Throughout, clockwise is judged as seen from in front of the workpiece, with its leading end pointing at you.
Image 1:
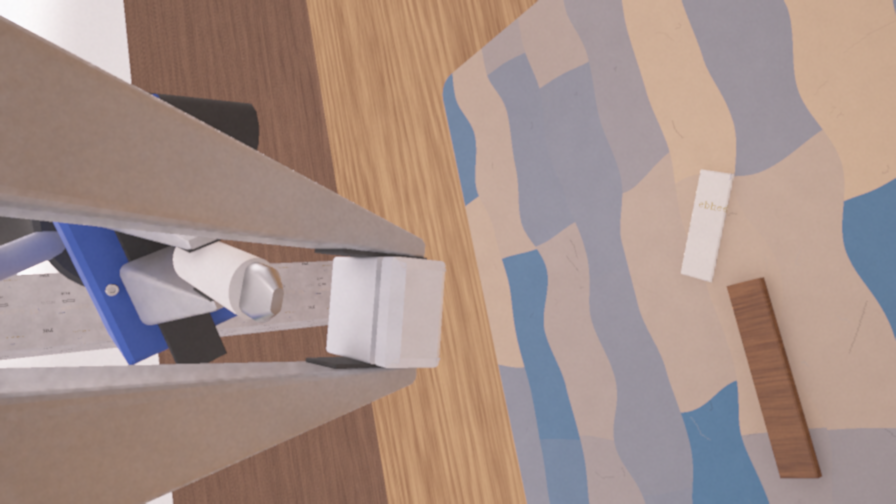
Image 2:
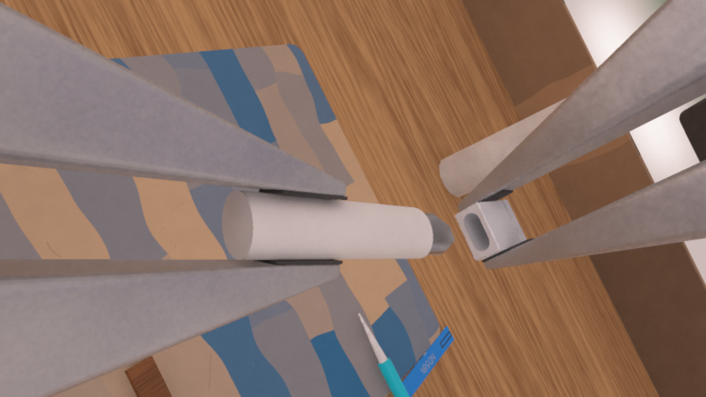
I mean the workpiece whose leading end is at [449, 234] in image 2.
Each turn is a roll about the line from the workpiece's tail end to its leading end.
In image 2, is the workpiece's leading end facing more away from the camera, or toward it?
away
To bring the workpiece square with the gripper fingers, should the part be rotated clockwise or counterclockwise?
counterclockwise
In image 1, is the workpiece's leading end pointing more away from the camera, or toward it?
toward
